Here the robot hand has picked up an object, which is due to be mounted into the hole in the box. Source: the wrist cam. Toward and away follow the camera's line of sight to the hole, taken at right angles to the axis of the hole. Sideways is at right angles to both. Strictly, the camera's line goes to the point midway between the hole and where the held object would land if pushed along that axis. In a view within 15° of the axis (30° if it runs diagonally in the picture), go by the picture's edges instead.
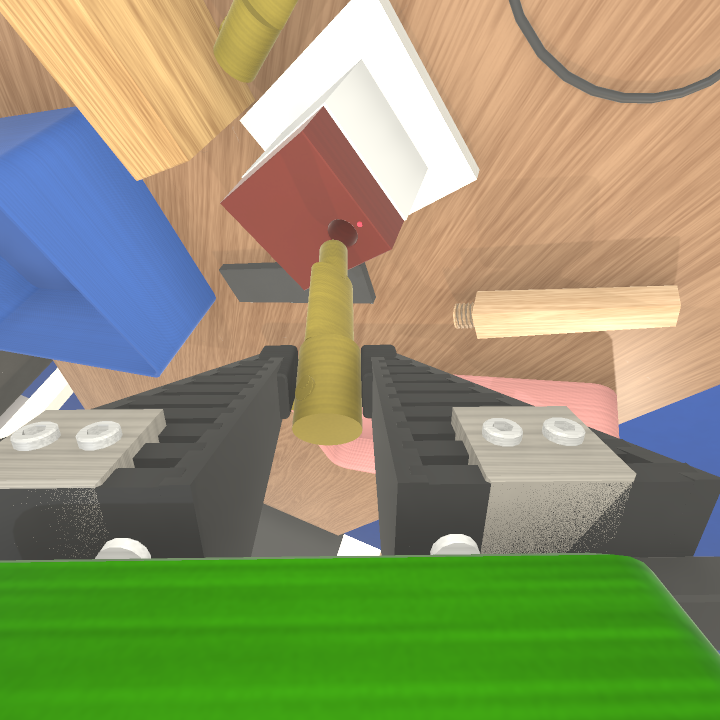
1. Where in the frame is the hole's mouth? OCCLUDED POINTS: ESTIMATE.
[342, 233]
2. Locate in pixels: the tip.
[333, 250]
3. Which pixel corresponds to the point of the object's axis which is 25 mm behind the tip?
[331, 299]
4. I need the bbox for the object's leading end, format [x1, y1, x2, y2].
[320, 239, 346, 261]
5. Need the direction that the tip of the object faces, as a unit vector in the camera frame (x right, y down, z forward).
[-0.01, -0.81, 0.59]
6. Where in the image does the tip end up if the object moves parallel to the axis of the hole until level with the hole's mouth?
[339, 239]
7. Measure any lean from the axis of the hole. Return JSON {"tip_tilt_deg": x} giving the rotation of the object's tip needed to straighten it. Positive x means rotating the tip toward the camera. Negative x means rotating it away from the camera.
{"tip_tilt_deg": 9}
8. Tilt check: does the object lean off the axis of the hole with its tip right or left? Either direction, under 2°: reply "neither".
left
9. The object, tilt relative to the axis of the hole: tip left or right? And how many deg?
left, 17°
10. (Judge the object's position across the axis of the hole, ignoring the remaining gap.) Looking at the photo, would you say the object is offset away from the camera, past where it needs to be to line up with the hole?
Yes
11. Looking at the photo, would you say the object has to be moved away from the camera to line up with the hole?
No
